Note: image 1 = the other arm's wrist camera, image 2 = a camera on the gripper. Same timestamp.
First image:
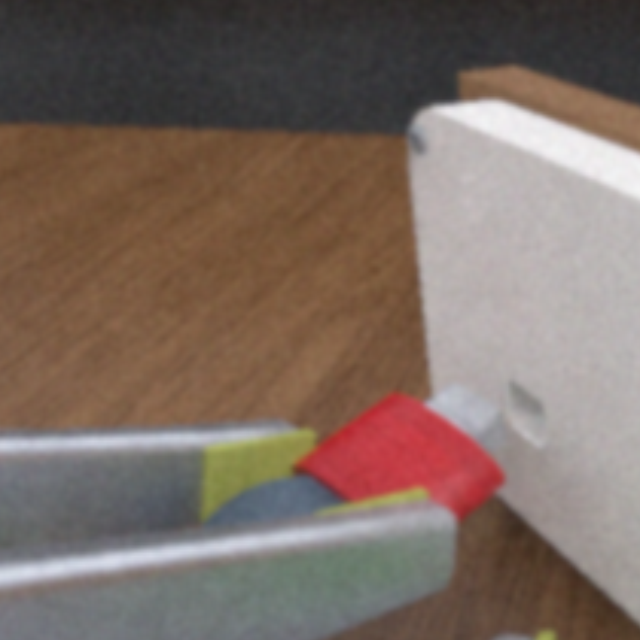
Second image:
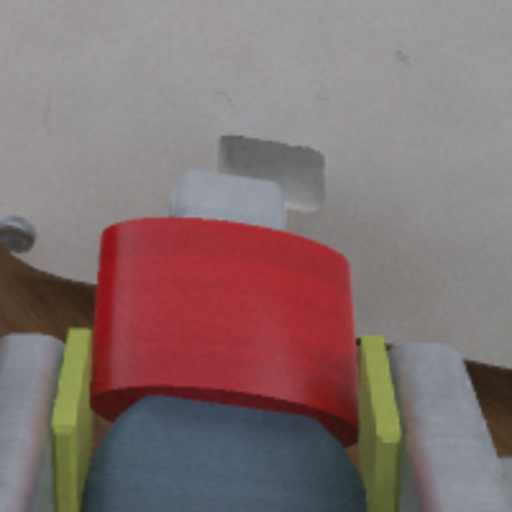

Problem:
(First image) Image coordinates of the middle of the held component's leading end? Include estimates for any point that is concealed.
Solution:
[480, 411]

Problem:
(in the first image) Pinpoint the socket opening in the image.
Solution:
[525, 413]

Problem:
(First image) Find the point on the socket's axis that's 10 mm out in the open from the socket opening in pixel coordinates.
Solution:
[464, 433]

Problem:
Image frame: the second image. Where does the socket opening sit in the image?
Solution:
[269, 173]

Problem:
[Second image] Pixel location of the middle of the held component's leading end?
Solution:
[226, 195]

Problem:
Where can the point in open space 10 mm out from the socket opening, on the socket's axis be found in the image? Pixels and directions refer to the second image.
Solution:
[250, 235]

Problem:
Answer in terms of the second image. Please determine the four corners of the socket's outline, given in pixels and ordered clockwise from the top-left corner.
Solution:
[218, 135], [325, 153], [319, 211], [215, 192]

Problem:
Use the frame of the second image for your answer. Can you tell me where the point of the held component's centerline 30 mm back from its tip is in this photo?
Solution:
[226, 479]

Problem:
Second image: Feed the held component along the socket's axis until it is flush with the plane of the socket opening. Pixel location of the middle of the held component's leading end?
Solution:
[237, 162]

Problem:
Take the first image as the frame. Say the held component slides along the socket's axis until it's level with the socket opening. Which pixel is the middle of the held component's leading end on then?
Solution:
[513, 401]

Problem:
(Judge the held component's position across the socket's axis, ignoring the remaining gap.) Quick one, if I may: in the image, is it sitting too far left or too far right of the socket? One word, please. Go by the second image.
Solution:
left

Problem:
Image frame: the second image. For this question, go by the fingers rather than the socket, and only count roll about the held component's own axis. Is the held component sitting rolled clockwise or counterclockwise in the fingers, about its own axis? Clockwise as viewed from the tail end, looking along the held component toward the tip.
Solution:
Clockwise

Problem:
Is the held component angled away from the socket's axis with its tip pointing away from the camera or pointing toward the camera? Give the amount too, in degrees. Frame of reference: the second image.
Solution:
Toward, 12°

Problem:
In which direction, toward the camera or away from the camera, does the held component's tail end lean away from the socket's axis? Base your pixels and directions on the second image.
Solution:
Away

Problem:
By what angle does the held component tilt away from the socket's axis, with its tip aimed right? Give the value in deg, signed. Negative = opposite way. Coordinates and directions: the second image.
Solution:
-15

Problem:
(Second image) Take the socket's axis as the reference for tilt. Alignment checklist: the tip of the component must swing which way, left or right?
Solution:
right

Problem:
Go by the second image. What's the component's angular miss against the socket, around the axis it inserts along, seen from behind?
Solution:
12 degrees clockwise
